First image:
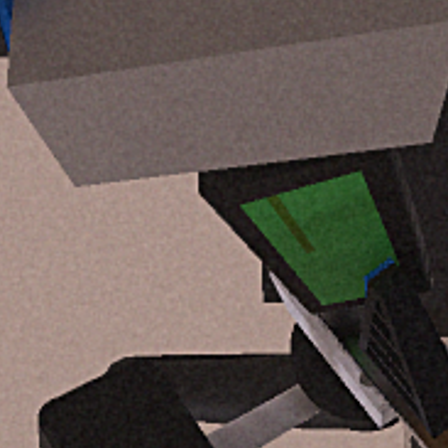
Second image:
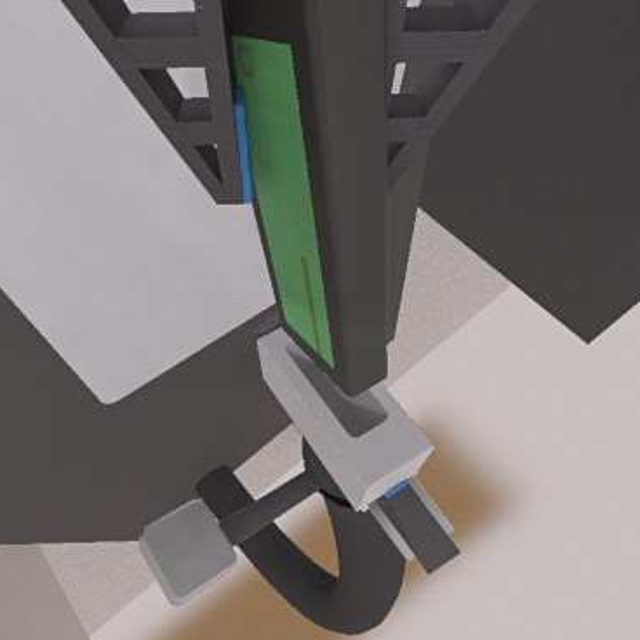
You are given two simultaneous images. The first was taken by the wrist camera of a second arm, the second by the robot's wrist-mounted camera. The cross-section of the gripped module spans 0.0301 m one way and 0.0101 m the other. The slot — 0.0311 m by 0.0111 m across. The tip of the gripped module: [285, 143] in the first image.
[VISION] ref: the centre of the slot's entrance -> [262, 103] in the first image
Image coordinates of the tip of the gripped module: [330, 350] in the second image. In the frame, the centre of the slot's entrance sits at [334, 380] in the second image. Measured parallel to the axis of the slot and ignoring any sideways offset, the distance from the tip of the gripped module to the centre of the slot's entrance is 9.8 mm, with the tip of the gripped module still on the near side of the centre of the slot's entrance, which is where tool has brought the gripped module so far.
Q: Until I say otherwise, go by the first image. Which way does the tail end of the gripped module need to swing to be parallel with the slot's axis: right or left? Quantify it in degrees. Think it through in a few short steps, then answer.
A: Tip at [285, 143]
50 mm back along its center line: [356, 266]
If it were straight, that would be at [295, 276]
The difference has a component of 61.0 px right
At about 4.45 px/mm, that's 61.0 / 4.45 = 13.7 mm
Its tail end leans asin(13.7 / 50) = 16° that way, so its tip points left
=> 16° left
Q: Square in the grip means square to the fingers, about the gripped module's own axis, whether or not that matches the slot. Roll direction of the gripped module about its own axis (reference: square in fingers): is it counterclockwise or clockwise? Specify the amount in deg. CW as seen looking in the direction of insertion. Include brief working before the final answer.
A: Across its tip, its midline runs from [197, 171] to [384, 112]
Square in the fingers, that would run from [210, 209] to [363, 74]
So it's rolled about 30° counterclockwise
=> 30° counterclockwise
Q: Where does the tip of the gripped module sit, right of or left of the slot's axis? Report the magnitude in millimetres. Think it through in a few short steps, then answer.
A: Tip at [285, 143], slot at [262, 103]
Gap along the axis ≈ 9.8 mm
Pushed straight in, it lands at [281, 100]
Its miss has a component of 19.9 px right
Scale that way ≈ 7.28 px/mm
Offset = 19.9 / 7.28 = 2.7 mm
=> 2.7 mm right
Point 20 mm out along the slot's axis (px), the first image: [271, 182]
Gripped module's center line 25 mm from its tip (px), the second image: [316, 250]
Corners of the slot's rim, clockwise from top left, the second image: [282, 346], [318, 327], [391, 417], [353, 440]
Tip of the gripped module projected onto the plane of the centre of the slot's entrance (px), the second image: [328, 372]
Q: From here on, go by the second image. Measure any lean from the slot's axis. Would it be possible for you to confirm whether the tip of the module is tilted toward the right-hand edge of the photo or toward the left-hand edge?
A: It is tilted toward the right-hand edge.
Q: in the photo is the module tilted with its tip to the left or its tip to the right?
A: right
